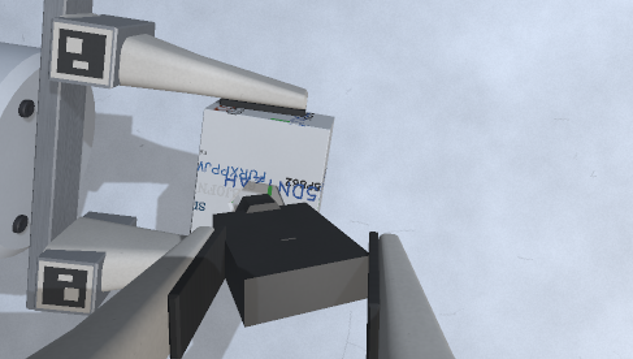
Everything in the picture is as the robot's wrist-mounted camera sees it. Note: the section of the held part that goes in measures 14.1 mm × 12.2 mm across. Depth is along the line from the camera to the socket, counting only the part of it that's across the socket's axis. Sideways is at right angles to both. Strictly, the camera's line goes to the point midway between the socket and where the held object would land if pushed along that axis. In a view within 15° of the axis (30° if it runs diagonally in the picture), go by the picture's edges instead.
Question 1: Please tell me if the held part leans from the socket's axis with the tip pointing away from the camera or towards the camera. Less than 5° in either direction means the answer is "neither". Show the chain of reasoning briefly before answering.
Tip at (255, 215)
30 mm back along its center line: (284, 253)
If it were straight, that would be at (220, 276)
The difference has a component of 41.4 px towards the camera
At about 4.13 px/mm, that's 41.4 / 4.13 = 10.0 mm
Its rear end leans asin(10.0 / 30) = 19° that way, so its tip points away from the camera
So: Away
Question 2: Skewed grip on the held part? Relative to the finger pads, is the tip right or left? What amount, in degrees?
27° left
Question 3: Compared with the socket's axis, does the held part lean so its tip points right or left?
Left
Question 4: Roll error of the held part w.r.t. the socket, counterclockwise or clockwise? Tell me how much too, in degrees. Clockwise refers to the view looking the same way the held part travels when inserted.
8° counterclockwise
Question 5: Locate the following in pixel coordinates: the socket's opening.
(258, 208)
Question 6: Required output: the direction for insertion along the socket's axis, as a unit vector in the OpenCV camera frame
[0.04, -0.14, 0.99]
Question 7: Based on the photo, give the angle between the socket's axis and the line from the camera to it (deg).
28
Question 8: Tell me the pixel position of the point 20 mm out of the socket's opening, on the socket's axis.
(238, 242)
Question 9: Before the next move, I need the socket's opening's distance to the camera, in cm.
14.2 cm
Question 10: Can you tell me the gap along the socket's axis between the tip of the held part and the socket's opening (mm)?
3.2
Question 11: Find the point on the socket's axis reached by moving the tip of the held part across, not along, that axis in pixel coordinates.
(255, 213)
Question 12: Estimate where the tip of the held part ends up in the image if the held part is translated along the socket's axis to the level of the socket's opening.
(257, 210)
